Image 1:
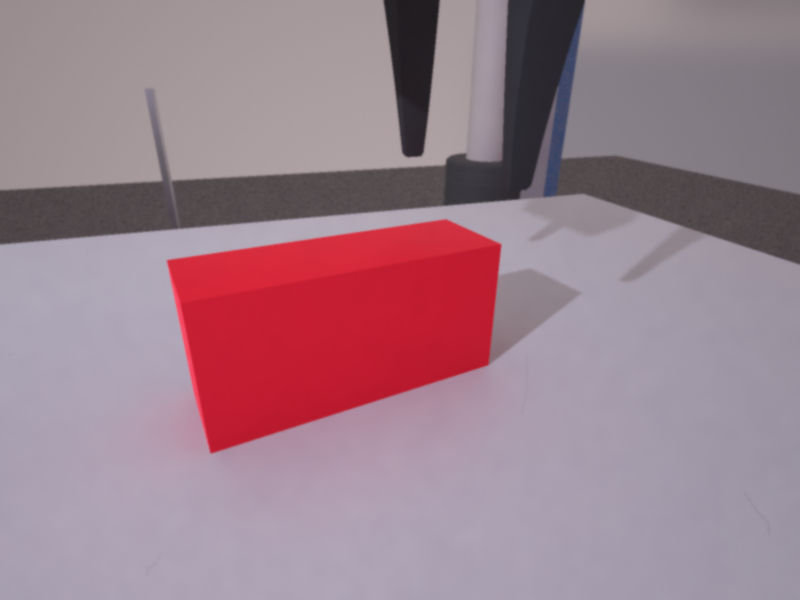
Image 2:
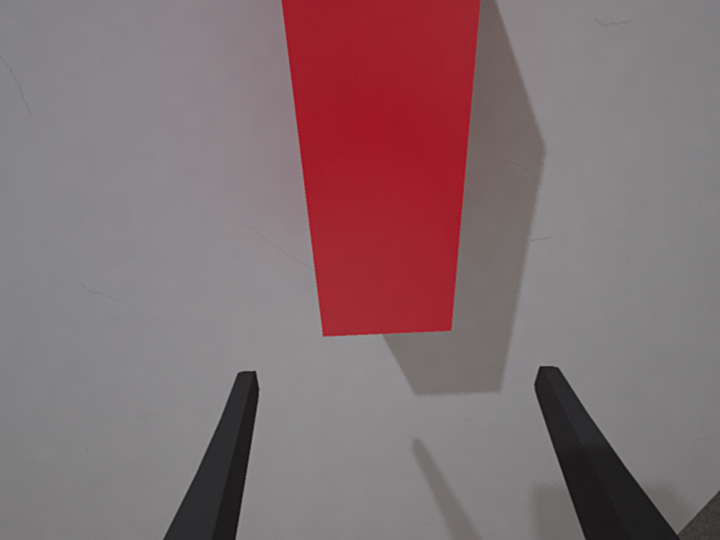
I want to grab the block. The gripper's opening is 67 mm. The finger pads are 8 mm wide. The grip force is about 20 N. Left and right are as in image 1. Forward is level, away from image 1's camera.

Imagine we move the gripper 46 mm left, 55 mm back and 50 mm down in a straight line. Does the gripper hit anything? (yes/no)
yes
